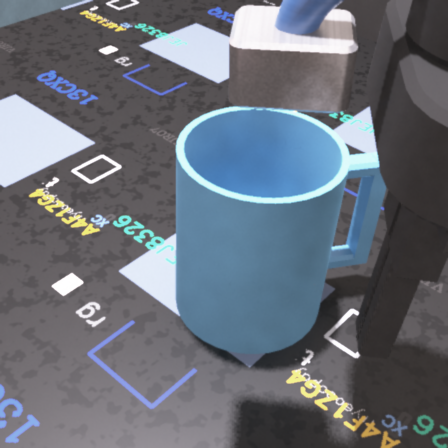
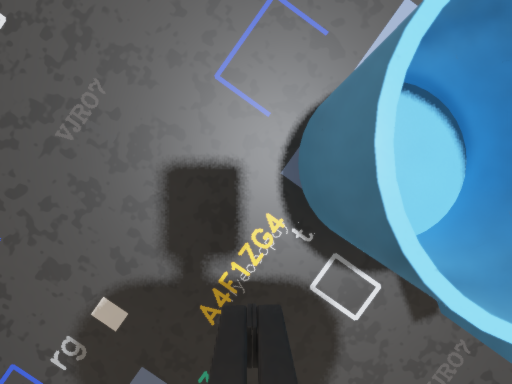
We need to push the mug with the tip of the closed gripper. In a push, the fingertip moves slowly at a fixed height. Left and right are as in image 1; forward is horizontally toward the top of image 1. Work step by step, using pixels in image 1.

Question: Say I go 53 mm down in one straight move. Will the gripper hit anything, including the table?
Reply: Path of the gripper's tip: [370, 341] to [350, 408]
Height above the table: 48 mm to -5 mm
After 48 mm, a finger hits the table at [365, 406].
Answer: Yes.
